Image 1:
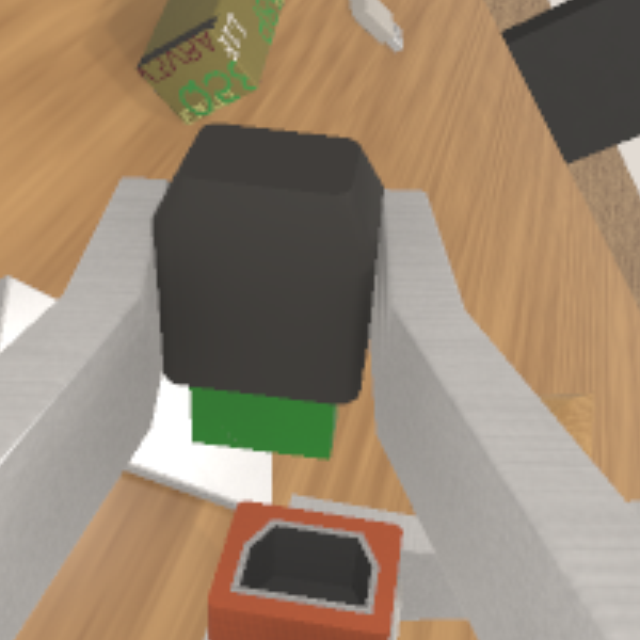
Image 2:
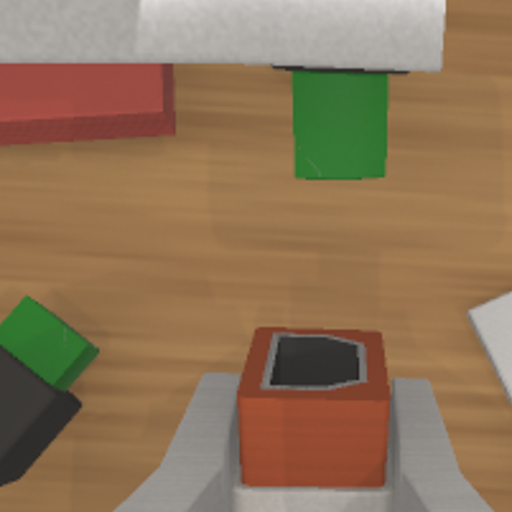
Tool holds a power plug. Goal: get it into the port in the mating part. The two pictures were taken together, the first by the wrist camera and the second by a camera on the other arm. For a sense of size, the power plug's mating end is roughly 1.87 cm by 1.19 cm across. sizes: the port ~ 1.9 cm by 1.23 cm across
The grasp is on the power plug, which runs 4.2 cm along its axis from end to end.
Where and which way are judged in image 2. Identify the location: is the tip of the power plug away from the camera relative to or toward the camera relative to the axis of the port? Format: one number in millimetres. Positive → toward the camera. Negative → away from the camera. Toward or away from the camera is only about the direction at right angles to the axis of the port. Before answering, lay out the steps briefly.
Image 2: leading end at [339, 169], port at [316, 360]
Image 1: leading end at [269, 421], port at [309, 563]
Let g be the gap along the axis, d the offset away from image 2's camera, and s the offset to the right in image 2
s ≈ 2.8 mm
In image 2 it looks 26.7 mm out along the axis: 0.92 g + 0.38 d - 0.01 s = 26.7
In image 1 it looks -7.0 mm across the axis (right is positive): -0.99 d + 0.11 s = -7.0
Solving: g = 26.0 mm, d = 7.4 mm
Answer: -7.4

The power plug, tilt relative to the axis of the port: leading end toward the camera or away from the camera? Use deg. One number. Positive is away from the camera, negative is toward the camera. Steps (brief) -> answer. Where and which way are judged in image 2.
If it were straight, the power plug would be seen about 82° from end-on
It's seen about 82° from end-on
Its tail end leans 82 - 82 = 0°
Answer: 0

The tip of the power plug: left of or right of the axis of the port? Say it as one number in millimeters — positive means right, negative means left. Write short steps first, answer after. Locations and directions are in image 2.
Leading end at [339, 169], port at [316, 360]
Gap along the axis ≈ 25.9 mm
Pushed straight in, it lands at [335, 342]
Its miss has a component of 18.3 px right
Scale that way ≈ 6.63 px/mm
Offset = 18.3 / 6.63 = 2.8 mm
Answer: 2.8
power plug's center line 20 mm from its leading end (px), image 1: [270, 309]
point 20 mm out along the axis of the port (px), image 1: [315, 472]
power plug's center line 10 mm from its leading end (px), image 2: [339, 90]
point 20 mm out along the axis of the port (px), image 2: [318, 222]
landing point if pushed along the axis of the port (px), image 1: [266, 541]

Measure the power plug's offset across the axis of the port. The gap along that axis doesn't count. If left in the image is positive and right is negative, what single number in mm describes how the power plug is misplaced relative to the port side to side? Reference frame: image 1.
+6.8 mm

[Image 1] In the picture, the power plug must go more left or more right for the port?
More right
